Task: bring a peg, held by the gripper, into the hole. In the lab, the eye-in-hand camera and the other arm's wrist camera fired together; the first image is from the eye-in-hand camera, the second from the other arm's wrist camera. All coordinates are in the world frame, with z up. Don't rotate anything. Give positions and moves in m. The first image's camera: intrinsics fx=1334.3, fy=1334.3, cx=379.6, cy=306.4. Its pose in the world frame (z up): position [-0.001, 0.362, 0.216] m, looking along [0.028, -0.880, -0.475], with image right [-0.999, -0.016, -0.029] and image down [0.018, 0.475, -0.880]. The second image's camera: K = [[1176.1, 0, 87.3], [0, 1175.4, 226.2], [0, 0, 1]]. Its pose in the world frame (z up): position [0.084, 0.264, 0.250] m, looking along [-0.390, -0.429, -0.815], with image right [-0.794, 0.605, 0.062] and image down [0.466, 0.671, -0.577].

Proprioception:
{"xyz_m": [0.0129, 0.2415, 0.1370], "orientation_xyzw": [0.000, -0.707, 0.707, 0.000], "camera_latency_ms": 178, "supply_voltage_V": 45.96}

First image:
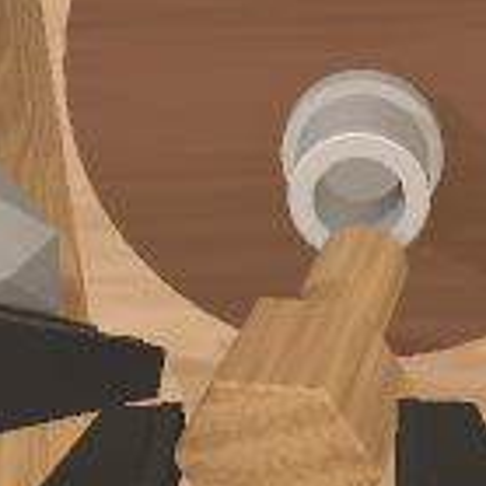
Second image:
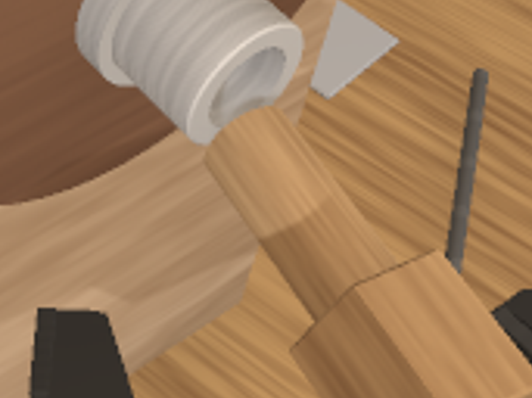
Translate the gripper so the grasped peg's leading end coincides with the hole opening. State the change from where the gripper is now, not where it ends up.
[0.0003, -0.0013, 0.0086]
